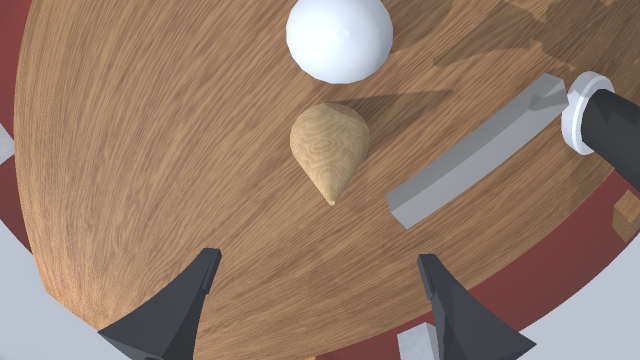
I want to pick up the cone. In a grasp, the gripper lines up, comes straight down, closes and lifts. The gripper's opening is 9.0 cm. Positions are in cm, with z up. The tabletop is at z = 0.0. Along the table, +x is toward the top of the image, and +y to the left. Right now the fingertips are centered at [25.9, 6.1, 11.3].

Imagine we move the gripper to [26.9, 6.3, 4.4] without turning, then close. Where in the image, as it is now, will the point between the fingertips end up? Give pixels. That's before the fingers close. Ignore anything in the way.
[318, 162]

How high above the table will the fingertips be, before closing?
4.4 cm

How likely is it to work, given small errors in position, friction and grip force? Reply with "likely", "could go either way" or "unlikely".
could go either way

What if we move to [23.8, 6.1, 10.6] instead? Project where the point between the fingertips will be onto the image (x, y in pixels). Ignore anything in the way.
[319, 273]

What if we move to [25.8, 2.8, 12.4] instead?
[397, 278]

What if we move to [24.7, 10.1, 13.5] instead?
[228, 308]

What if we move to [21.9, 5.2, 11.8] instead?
[337, 311]

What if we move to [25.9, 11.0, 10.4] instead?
[220, 238]

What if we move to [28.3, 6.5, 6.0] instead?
[315, 152]

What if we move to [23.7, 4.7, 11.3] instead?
[348, 286]

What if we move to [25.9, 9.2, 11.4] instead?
[251, 257]
